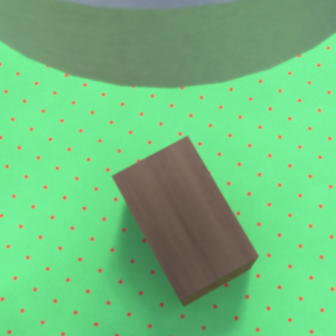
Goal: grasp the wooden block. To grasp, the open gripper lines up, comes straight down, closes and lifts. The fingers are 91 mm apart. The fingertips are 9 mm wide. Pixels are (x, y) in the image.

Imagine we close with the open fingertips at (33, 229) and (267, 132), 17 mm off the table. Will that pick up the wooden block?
Yes.
